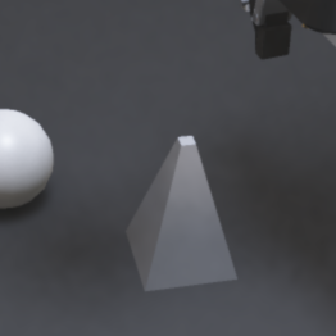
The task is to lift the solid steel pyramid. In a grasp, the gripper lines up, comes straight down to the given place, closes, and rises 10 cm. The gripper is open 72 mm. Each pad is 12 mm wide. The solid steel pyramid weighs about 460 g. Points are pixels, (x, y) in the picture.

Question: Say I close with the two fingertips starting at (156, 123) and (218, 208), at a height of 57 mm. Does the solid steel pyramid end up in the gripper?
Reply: Yes.
